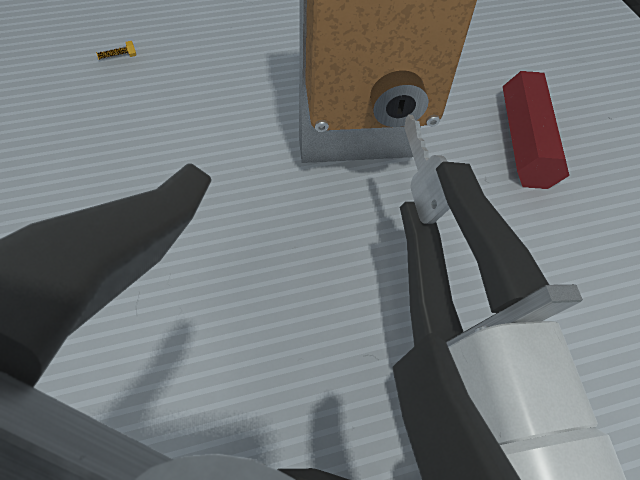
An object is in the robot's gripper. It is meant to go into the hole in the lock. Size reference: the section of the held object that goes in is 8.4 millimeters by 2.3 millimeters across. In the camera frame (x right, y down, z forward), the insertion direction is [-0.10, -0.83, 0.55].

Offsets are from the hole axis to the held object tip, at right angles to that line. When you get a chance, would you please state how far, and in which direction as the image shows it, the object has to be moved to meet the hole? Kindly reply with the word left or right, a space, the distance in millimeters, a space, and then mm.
left 2.6 mm
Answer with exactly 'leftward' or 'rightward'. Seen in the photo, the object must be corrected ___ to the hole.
leftward
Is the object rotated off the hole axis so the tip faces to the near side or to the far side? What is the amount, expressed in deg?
near side, 9 degrees
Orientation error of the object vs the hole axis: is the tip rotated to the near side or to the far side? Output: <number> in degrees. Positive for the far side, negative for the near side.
-9
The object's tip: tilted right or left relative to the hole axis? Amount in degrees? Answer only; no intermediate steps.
left, 2 degrees
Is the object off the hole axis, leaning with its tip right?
no
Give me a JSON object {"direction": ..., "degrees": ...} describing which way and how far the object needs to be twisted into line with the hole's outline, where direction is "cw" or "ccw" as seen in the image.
{"direction": "ccw", "degrees": 19}
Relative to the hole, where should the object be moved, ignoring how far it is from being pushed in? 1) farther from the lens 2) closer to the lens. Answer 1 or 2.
1
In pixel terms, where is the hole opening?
[400, 106]
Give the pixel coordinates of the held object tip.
[409, 116]
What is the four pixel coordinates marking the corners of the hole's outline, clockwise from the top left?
[399, 99], [405, 99], [402, 113], [396, 113]
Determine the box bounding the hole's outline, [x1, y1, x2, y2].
[396, 99, 405, 113]
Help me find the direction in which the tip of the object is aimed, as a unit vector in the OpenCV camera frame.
[-0.18, -0.88, 0.43]
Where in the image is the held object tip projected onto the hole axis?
[405, 124]
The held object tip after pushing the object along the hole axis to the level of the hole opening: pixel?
[404, 99]
